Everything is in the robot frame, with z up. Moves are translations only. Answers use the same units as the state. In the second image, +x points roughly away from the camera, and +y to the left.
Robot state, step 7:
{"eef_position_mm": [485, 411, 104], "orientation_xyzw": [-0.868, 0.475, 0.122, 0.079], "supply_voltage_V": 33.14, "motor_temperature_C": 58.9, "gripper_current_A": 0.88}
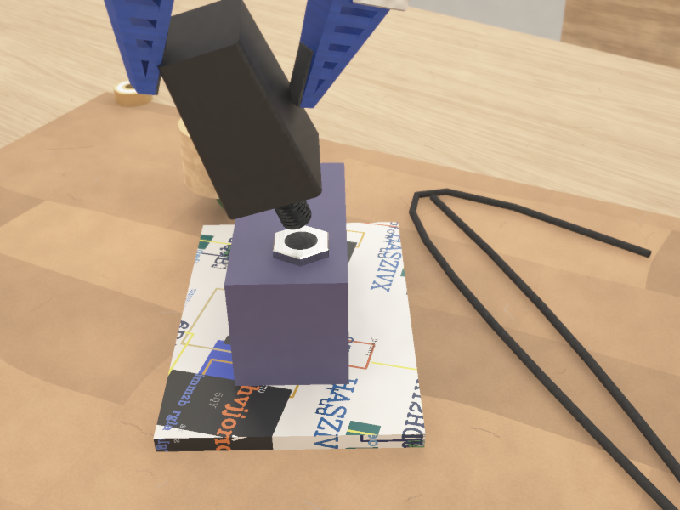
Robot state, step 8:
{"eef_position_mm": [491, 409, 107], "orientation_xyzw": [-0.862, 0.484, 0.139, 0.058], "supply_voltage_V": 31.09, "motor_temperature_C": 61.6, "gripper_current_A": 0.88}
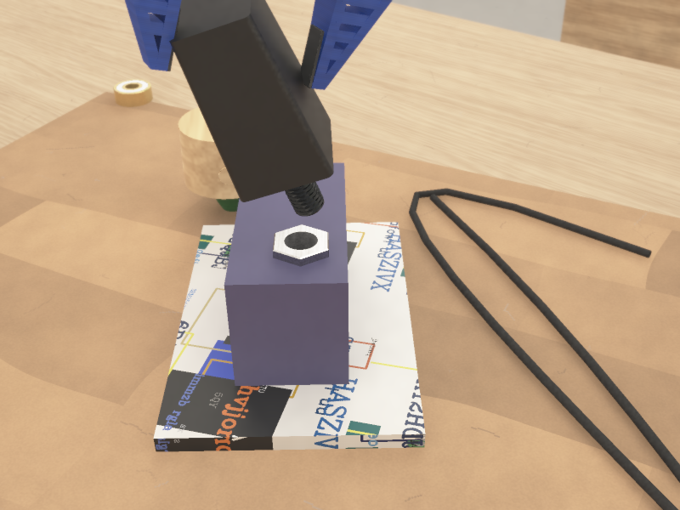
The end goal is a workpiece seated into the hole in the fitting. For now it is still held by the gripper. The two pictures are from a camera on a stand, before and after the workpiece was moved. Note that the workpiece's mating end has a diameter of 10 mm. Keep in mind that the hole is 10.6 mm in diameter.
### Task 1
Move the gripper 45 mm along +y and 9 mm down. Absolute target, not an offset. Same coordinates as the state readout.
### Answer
[491, 454, 98]
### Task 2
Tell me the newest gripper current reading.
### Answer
0.88 A
